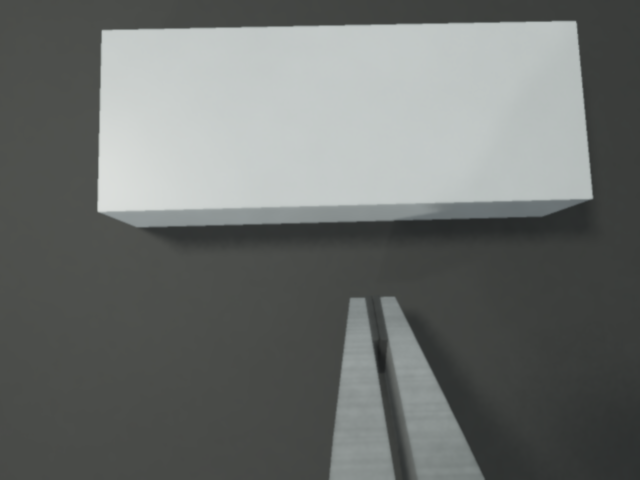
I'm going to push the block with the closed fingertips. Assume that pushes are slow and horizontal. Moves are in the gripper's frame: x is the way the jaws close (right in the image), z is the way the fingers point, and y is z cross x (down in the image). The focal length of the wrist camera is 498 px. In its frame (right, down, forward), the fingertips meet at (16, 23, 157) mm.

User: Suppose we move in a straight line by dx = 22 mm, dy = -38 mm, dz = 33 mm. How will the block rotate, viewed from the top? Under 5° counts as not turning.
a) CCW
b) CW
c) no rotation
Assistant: a
